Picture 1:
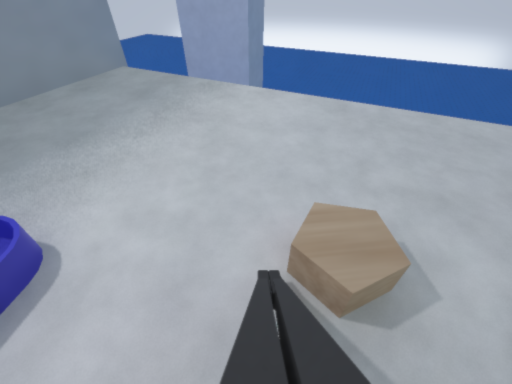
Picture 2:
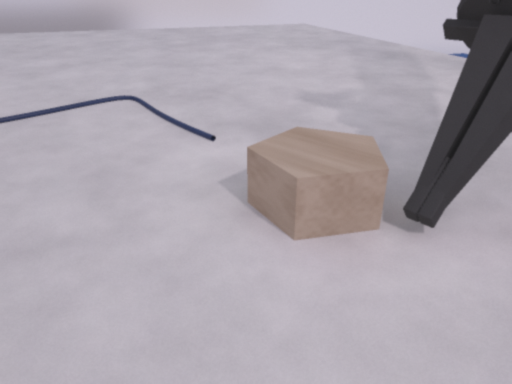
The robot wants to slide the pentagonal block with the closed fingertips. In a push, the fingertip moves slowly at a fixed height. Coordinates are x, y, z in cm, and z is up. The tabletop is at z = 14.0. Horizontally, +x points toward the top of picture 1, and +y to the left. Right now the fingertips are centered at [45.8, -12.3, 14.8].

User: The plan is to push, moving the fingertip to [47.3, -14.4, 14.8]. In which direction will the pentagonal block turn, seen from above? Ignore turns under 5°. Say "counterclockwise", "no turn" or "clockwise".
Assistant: clockwise
